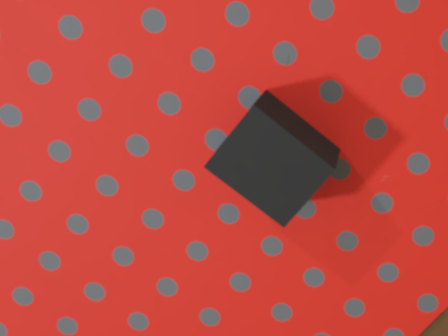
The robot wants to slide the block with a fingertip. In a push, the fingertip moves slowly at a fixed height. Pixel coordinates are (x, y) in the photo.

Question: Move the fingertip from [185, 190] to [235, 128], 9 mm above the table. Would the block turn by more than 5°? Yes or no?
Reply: Yes
